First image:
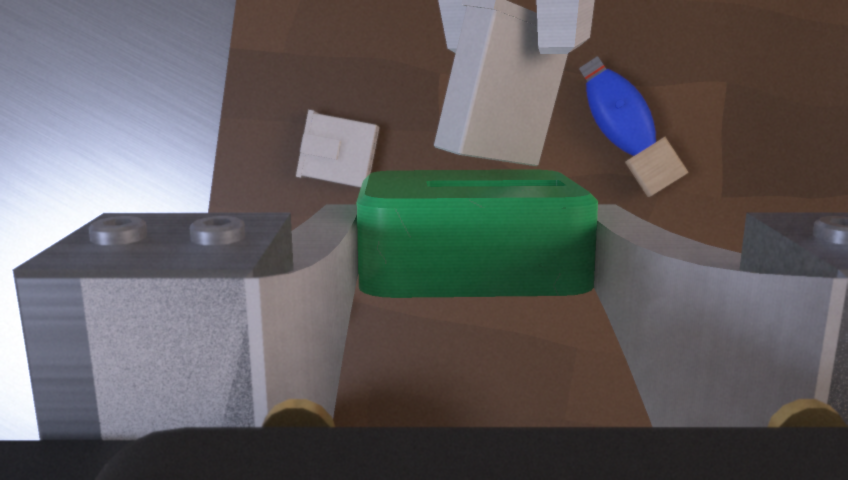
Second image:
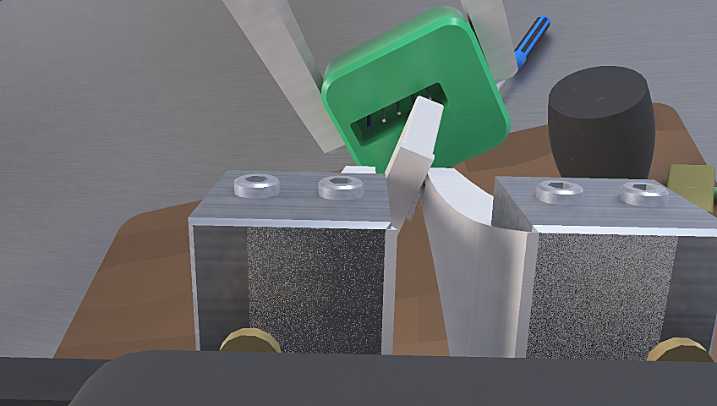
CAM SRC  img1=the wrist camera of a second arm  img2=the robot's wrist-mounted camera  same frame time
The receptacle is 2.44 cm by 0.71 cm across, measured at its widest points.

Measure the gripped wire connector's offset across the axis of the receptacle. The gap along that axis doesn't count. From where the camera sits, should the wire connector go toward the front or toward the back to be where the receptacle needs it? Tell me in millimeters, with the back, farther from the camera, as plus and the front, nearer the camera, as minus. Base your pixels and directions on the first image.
-6.0 mm
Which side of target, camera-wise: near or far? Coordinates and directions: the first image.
Far.
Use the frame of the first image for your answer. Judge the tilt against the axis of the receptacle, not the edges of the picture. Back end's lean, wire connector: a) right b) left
a
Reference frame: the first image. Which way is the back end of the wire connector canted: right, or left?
It's canted right.
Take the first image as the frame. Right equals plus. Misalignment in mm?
-1.4 mm
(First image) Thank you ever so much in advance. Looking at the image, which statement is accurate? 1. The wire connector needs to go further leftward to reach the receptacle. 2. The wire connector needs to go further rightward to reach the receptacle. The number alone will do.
2
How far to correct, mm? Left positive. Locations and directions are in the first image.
-1.4 mm
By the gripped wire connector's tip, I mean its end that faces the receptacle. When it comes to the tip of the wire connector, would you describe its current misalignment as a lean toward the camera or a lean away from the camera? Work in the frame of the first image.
Toward
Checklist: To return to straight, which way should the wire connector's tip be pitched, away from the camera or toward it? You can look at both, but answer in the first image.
The tip should be pitched 3° away from the camera.
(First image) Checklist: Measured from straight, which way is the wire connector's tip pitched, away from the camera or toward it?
The tip is pitched 3° toward the camera.
